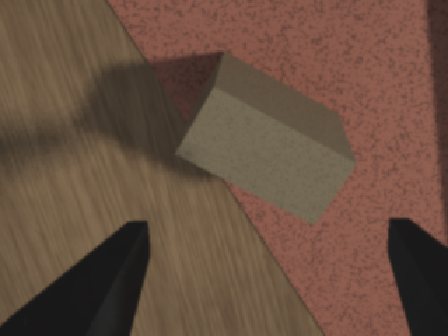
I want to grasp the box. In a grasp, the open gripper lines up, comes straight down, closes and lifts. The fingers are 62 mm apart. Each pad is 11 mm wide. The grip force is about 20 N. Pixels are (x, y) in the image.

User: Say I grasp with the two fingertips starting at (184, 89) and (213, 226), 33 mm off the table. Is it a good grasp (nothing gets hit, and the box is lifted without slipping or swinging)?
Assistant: No
